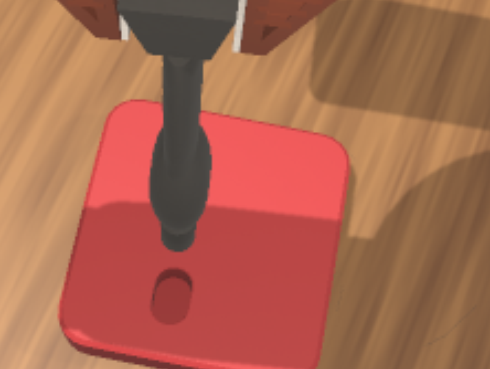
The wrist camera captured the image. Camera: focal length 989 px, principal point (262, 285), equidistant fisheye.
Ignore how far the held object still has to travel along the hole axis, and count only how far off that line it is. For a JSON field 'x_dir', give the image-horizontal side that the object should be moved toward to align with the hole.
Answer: left

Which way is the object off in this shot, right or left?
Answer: It's off to the right.

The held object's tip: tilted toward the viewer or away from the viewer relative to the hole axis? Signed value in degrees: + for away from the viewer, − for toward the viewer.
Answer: 0

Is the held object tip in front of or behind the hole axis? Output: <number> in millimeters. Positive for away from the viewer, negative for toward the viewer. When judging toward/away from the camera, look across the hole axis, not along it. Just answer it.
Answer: +7

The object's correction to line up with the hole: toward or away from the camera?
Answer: Toward

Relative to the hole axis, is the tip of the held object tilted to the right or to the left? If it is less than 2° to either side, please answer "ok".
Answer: ok

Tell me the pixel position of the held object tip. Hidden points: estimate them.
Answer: (179, 225)

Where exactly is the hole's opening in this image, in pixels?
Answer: (171, 295)

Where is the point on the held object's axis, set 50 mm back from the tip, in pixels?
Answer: (182, 107)

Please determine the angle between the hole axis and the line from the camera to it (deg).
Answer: 16°

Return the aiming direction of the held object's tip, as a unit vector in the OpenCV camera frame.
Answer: [-0.09, 0.29, 0.95]

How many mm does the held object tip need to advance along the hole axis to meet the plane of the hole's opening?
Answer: 25 mm

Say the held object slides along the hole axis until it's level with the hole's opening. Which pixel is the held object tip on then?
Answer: (178, 266)

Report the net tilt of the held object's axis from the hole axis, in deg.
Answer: 0°

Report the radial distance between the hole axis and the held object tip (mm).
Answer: 7 mm
